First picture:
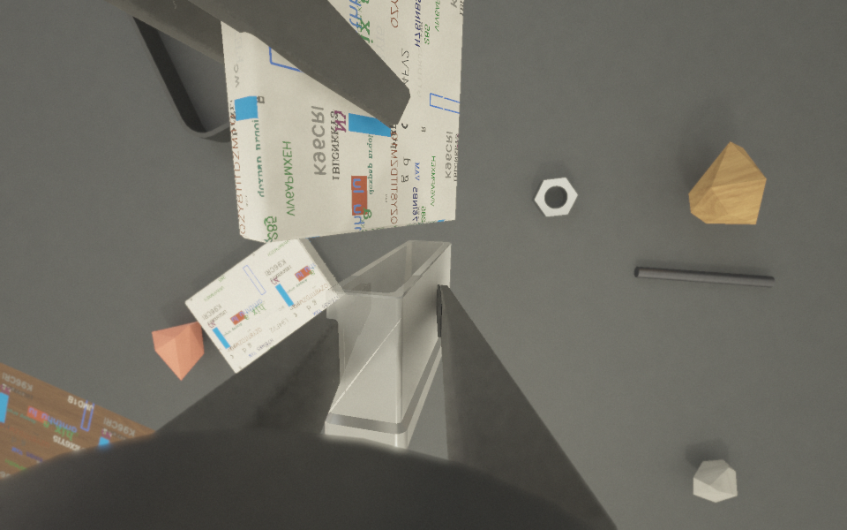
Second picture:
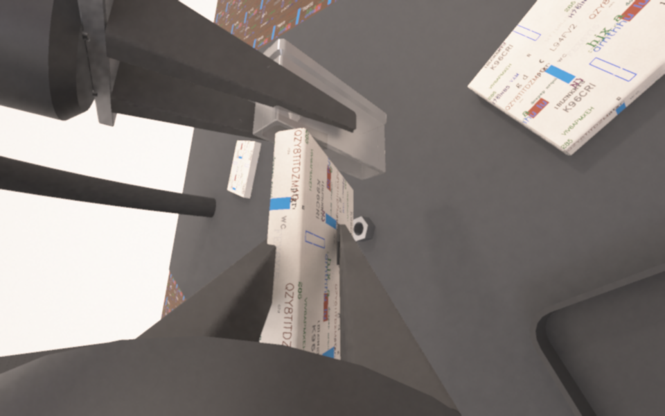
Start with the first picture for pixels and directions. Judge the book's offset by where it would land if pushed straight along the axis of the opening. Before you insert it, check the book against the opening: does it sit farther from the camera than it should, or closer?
Closer

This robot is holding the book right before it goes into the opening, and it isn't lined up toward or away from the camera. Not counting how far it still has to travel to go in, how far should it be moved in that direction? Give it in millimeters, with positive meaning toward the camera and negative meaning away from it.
-8.3 mm

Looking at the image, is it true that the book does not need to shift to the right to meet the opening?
No

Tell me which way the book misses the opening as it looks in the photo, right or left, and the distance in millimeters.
Left, 11.1 millimeters
